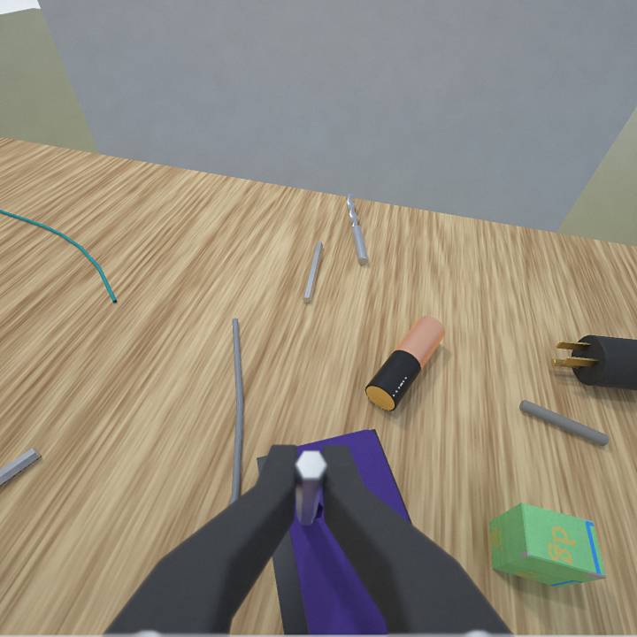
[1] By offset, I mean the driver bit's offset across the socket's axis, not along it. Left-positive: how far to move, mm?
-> -3.2 mm

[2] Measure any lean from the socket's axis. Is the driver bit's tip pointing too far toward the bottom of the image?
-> No

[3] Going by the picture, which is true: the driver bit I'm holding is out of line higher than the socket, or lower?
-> lower

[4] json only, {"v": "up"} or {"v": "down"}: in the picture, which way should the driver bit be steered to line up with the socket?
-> {"v": "up"}

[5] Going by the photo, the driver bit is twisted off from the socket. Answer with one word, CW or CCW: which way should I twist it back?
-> CCW

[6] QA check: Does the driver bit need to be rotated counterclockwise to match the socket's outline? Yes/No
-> Yes

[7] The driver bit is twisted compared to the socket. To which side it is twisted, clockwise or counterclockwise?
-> Clockwise
